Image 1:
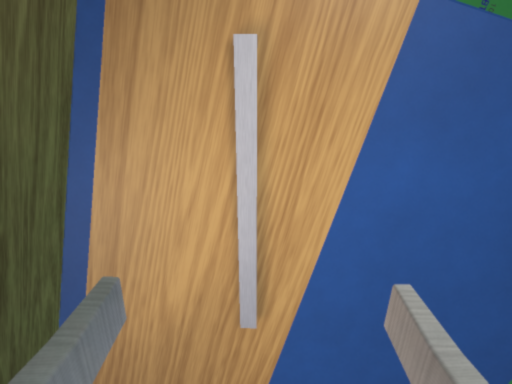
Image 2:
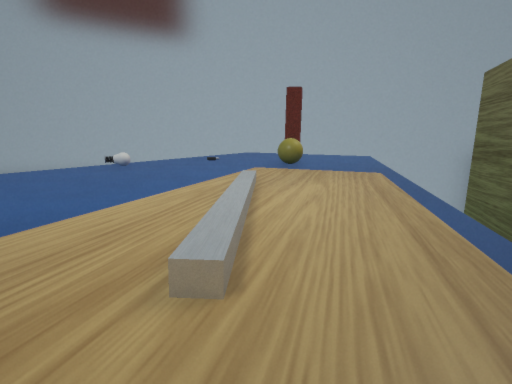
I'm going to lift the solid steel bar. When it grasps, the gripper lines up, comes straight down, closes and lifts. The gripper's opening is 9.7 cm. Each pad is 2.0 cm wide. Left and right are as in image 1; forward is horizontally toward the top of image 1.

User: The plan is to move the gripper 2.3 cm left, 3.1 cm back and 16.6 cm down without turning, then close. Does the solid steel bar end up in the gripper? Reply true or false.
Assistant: true

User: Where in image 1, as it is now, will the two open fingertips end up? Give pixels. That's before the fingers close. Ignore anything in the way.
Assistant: [178, 197] and [287, 200]

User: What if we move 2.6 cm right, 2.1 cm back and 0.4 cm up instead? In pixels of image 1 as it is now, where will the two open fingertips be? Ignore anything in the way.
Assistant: [196, 352] and [453, 359]

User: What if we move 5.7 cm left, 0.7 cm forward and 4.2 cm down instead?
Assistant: [38, 225] and [239, 230]

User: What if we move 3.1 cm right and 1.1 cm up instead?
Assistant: [202, 323] and [494, 332]
